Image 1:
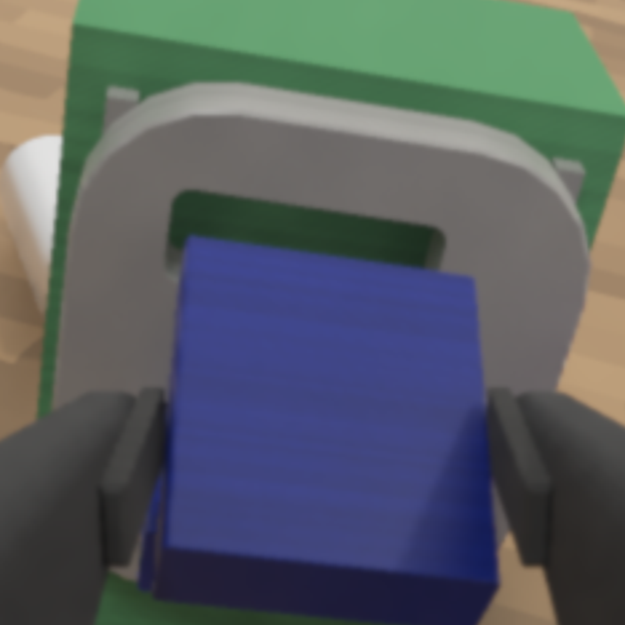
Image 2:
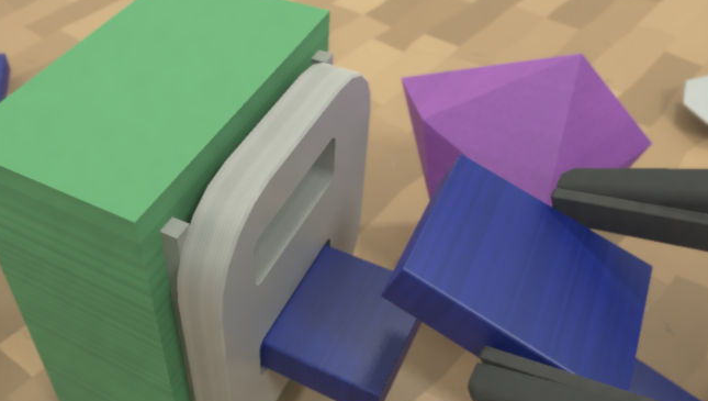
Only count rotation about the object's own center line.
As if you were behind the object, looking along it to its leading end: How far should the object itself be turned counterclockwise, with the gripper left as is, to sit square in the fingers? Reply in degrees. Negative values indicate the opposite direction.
+11
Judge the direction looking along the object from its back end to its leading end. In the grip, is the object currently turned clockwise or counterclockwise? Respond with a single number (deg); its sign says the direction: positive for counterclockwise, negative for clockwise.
-11
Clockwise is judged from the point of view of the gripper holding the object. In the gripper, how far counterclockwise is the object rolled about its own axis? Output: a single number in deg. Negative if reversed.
-11
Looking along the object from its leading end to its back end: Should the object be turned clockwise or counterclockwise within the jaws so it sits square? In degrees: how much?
clockwise, 11°
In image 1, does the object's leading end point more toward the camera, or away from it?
away
